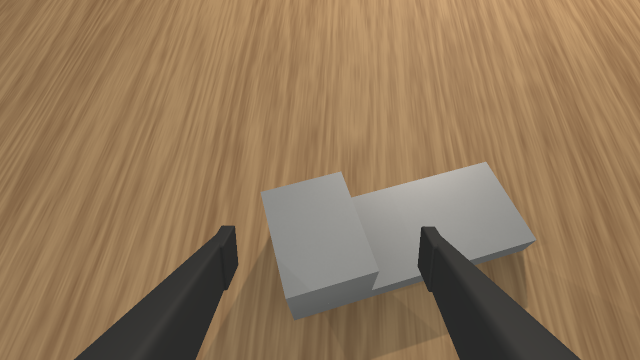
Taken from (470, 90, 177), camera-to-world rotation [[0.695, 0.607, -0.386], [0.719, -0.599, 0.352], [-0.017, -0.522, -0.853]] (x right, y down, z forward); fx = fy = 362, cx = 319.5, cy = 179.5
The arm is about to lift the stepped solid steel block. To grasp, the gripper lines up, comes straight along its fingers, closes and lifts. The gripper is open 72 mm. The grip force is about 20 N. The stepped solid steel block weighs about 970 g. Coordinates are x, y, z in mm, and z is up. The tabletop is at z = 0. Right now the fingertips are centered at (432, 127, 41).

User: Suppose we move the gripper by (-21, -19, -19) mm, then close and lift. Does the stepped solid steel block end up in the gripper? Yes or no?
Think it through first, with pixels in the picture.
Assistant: Open fingertips: (183, 257) and (344, 259)
Their height above the table: 22 mm
Way in: a finger hits the stepped solid steel block at (349, 279).
Answer: No

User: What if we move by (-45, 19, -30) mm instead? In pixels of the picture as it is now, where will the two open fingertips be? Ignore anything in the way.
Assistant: (226, 186) and (360, 186)

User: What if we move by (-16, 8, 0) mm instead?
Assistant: (230, 207) and (401, 208)

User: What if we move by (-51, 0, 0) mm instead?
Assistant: (168, 169) and (327, 169)

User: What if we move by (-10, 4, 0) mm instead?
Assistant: (229, 223) and (405, 224)
